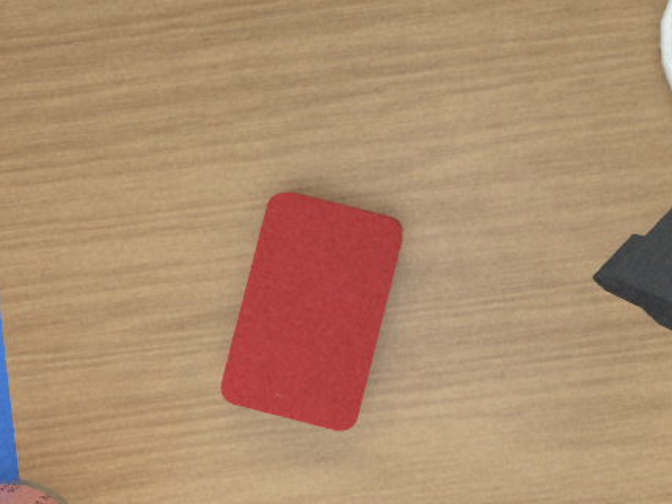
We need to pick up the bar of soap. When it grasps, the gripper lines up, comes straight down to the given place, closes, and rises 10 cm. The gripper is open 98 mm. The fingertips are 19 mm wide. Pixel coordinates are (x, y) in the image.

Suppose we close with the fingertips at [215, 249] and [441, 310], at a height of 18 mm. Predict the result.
It's held firmly, and lifts cleanly.
